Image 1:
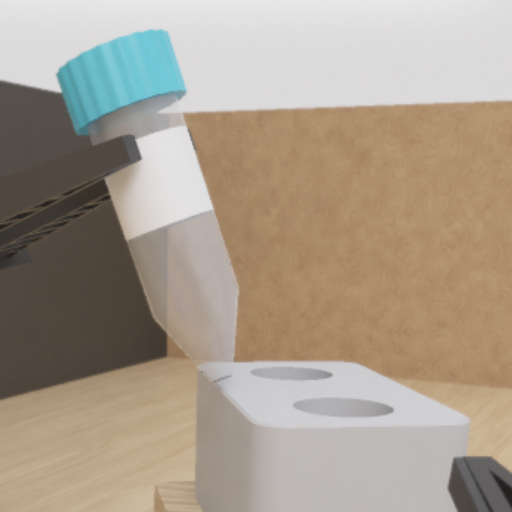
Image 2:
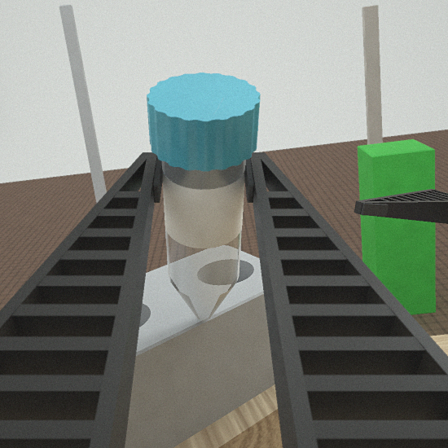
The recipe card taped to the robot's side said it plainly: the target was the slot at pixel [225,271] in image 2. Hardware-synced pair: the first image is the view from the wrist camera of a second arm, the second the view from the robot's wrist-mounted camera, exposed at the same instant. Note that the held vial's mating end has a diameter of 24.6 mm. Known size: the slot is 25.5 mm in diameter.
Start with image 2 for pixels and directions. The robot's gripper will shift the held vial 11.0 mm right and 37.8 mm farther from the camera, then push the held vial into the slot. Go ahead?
Not yet. Swing the held vial's top 6 degrees left and 20 degrees farther from the camera, pivoting on its leading end. Then make that move, and push it straight in.
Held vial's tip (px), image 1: [221, 379]
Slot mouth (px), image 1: [343, 407]
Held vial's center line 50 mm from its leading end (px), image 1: [161, 201]
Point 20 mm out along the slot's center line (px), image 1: [348, 327]
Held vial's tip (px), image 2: [203, 314]
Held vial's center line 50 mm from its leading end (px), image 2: [203, 206]
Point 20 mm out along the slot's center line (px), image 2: [220, 229]
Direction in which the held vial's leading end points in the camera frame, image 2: [0.00, 0.83, 0.56]
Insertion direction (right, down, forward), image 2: [0.13, 0.96, 0.26]
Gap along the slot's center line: 2.4 mm
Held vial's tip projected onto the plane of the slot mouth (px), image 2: [204, 319]
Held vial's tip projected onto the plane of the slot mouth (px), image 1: [221, 387]
